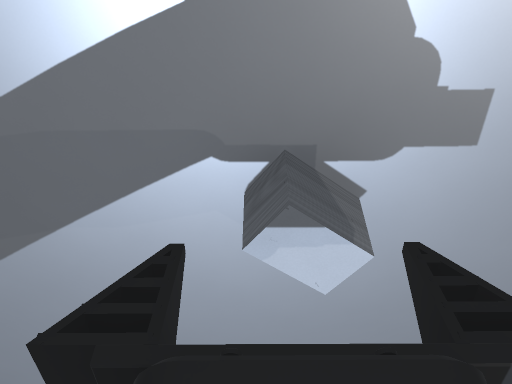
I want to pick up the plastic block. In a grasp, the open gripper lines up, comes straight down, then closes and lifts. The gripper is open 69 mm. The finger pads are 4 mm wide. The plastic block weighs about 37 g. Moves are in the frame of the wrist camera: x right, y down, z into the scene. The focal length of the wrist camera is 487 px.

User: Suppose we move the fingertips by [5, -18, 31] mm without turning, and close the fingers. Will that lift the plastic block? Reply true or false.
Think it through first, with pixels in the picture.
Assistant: Open fingertips: [209, 191] and [391, 190]
Their height above the table: 21 mm
Way in: clear.
The fingers overlap it by 15 mm from their tips.
They meet a corner or a slope.
That's too steep for friction to hold.
Answer: false

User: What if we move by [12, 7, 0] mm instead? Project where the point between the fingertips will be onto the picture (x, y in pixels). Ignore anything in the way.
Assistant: [332, 269]

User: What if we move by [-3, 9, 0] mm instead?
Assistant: [284, 275]

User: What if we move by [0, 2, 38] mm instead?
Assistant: [286, 241]

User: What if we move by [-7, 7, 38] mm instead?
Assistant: [268, 252]

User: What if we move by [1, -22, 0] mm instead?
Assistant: [296, 177]

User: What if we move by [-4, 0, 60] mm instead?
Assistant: [274, 232]
